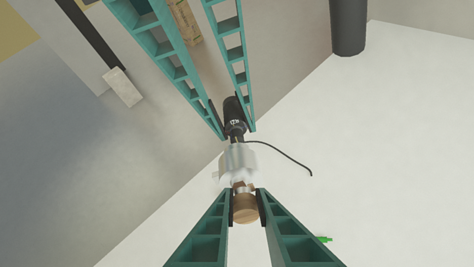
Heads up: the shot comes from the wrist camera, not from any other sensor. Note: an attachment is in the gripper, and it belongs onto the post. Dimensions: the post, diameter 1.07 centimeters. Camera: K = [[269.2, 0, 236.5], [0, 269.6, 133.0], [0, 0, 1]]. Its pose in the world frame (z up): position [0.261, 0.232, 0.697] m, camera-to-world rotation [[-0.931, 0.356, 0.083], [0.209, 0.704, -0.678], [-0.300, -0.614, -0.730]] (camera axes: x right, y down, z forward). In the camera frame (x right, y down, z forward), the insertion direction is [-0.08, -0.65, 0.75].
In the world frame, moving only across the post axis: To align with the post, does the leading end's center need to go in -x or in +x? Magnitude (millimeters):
-x, 0.3 mm
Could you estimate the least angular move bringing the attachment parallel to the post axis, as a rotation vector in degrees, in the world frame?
[0, 0, 0]
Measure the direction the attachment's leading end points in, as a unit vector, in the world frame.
[-0.09, -0.99, -0.12]
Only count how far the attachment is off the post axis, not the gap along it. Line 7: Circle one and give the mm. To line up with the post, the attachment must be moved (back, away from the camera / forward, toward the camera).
Back, away from the camera, 2.1 mm
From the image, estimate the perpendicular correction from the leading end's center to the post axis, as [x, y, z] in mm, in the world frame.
[-0.3, 0.3, -2.2]
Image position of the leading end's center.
x=237, y=152
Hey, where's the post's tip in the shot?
x=237, y=143
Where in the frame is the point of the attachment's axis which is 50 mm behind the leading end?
x=245, y=214
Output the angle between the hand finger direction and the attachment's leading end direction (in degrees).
33 deg
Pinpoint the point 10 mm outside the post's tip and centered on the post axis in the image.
x=238, y=152
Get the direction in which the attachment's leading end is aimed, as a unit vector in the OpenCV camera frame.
[-0.09, -0.66, 0.75]
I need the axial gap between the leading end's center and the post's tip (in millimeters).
11.9 mm
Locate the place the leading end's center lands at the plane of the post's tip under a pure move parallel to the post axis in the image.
x=236, y=141
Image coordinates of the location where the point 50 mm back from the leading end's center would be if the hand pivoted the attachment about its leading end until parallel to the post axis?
x=244, y=214
